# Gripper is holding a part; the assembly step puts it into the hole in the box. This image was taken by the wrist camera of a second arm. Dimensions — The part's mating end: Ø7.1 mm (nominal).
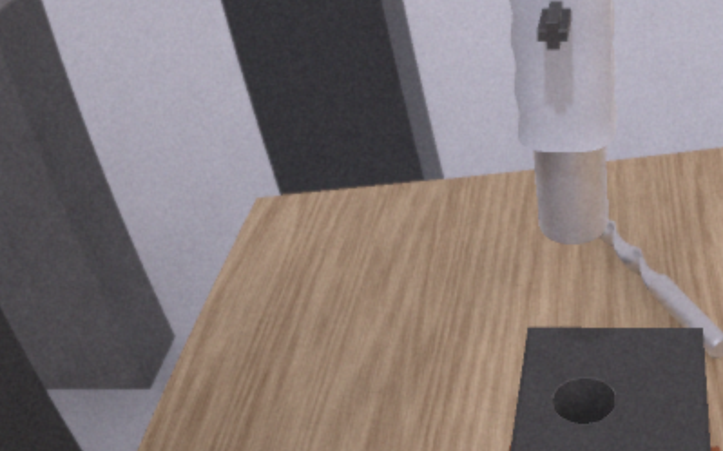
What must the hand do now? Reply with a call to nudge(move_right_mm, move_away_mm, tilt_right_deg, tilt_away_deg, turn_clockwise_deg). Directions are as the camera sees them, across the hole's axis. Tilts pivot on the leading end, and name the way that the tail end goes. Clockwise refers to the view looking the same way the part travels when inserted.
nudge(0.0, 0.1, 0, 0, 0)
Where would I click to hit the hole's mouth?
[584, 399]
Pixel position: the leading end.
[573, 224]
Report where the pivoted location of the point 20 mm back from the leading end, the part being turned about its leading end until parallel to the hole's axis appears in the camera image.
[565, 48]
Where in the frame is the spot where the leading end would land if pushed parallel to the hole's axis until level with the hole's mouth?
[583, 400]
